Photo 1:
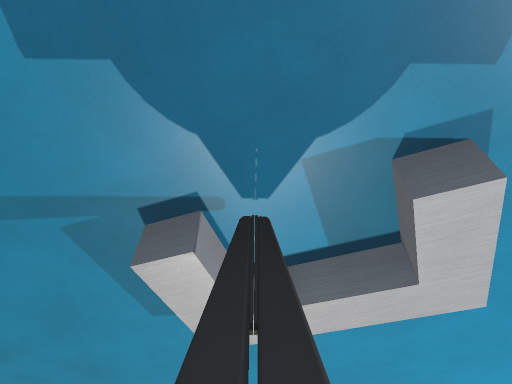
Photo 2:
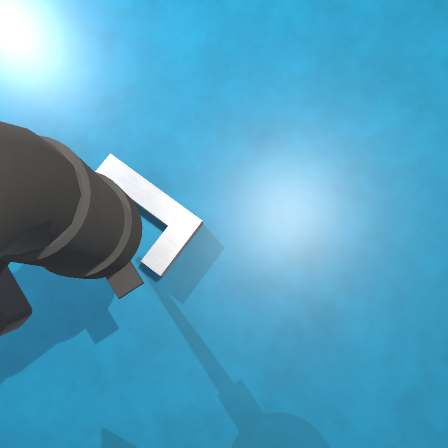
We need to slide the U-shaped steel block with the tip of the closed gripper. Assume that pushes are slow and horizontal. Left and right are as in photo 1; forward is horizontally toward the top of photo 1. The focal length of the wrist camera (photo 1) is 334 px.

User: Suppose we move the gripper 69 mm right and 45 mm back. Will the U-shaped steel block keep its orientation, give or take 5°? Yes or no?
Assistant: No

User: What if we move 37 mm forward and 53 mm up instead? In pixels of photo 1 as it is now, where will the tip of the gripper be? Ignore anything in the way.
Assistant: (251, 283)
